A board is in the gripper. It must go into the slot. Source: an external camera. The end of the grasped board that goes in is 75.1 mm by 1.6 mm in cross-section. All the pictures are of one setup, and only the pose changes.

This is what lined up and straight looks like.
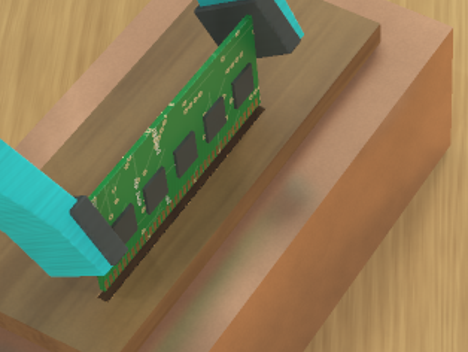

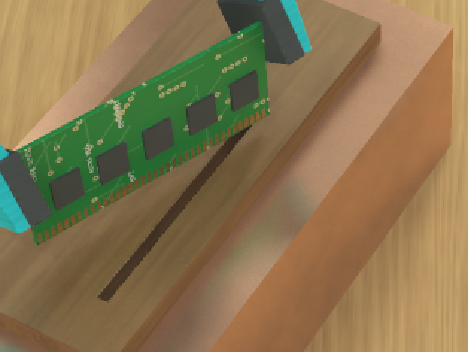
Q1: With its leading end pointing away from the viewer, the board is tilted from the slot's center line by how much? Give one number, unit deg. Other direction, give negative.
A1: -2.2

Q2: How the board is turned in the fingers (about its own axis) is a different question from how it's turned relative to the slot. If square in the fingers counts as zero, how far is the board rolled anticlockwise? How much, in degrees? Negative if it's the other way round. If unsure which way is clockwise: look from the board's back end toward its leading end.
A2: -2.6

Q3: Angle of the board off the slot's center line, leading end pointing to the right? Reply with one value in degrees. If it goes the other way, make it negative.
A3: -0.8

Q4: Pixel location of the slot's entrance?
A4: (184, 198)

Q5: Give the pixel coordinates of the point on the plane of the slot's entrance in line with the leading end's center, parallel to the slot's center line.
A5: (158, 187)

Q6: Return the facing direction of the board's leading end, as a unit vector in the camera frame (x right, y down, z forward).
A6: [-0.03, 0.68, 0.73]

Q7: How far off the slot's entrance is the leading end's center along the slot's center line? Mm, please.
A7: 5.0 mm

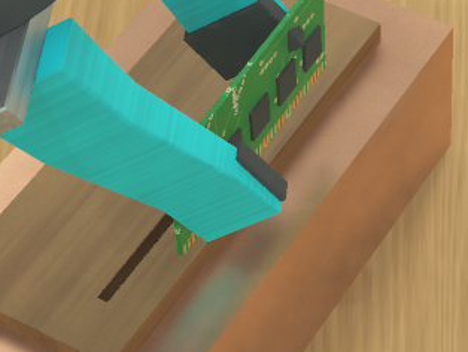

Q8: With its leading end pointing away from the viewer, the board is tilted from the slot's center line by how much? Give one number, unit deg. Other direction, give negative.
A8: -0.7

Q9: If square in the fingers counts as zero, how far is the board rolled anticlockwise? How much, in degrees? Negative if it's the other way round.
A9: -24.6

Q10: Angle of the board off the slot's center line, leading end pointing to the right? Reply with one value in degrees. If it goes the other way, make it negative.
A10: -1.2

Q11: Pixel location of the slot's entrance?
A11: (184, 198)

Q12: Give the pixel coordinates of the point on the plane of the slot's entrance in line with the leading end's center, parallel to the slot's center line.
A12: (259, 191)

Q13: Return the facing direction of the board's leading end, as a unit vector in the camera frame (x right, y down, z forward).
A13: [-0.04, 0.66, 0.75]

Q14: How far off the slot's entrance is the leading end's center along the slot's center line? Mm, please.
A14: 14.8 mm

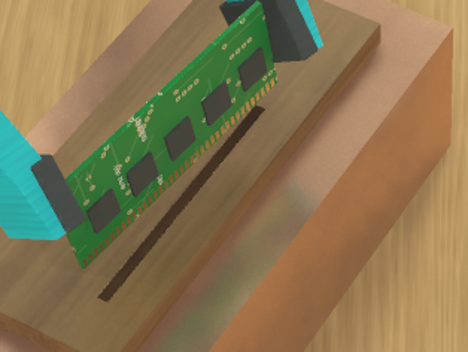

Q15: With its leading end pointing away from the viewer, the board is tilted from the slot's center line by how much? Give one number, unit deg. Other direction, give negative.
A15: 5.6

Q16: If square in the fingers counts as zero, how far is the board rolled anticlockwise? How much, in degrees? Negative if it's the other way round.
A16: 0.0

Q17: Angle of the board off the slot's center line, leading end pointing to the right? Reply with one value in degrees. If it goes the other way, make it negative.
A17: 4.6

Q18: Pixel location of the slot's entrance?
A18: (184, 198)

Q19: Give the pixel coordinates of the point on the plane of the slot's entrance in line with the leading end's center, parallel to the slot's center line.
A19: (186, 198)

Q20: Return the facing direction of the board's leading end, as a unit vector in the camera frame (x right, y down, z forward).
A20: [0.03, 0.56, 0.83]

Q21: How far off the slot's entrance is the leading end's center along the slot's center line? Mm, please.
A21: 11.4 mm

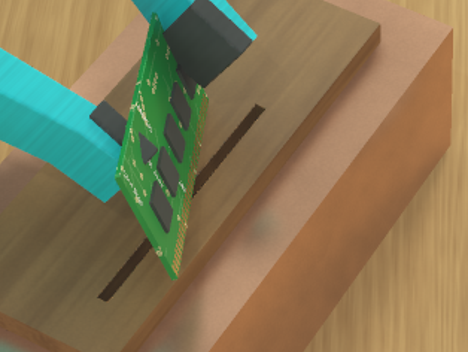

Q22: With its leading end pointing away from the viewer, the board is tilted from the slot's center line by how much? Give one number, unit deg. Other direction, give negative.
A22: -15.0

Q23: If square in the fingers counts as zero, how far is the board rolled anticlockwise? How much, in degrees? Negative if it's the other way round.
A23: 30.1

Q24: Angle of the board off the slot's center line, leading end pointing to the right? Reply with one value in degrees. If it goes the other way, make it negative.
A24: 15.8

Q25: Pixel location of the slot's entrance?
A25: (184, 198)

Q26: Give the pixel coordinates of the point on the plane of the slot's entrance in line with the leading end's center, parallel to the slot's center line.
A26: (194, 203)

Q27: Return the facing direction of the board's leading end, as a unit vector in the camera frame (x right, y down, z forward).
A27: [0.30, 0.75, 0.59]

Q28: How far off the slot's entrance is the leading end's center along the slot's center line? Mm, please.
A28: 7.7 mm

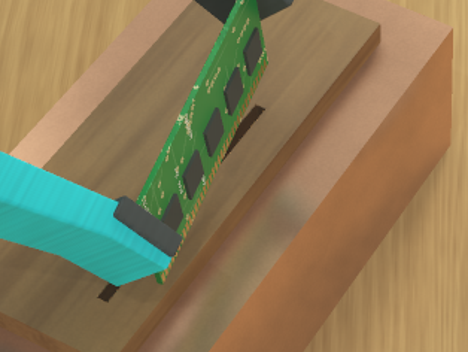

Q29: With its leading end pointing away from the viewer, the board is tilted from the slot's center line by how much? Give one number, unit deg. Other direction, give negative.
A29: 4.1

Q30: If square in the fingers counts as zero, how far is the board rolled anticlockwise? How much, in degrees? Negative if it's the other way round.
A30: -0.5

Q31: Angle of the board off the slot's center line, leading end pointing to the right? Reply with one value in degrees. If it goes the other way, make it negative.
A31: 3.8

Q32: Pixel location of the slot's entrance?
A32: (184, 198)

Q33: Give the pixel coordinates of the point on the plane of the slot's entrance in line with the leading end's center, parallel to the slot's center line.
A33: (219, 196)

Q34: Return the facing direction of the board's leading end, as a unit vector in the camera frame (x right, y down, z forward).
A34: [0.03, 0.59, 0.81]

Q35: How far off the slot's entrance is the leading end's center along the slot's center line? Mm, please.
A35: 12.0 mm

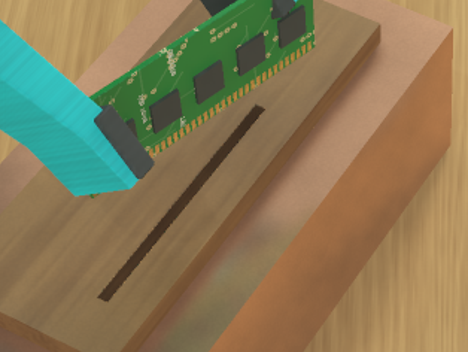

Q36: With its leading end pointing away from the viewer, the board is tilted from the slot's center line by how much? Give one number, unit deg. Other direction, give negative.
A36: 3.0

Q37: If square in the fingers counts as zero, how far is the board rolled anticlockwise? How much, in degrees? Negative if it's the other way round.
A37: -17.6

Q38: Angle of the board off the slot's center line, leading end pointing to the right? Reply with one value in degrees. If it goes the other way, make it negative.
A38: -0.2

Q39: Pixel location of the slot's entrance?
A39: (184, 198)

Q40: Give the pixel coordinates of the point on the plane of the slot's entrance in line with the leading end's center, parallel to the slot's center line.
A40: (214, 181)

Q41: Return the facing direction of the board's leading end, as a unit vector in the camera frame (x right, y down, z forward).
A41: [-0.04, 0.61, 0.79]

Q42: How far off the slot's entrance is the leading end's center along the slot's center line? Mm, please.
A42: 26.3 mm

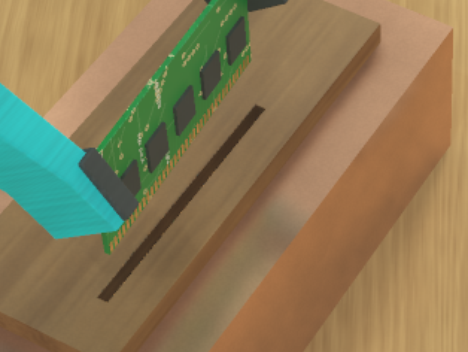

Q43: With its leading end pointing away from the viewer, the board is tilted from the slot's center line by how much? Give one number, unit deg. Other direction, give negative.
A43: -1.4

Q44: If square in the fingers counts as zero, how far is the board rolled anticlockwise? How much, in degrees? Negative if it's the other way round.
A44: 0.0

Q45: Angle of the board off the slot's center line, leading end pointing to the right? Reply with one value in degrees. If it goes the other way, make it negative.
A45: -1.3

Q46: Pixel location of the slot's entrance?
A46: (184, 198)

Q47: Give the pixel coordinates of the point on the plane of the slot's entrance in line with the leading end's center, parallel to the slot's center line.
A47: (189, 205)

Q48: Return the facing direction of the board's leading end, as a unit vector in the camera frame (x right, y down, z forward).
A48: [-0.04, 0.67, 0.74]

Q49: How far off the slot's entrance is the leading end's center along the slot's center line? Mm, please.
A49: 22.6 mm
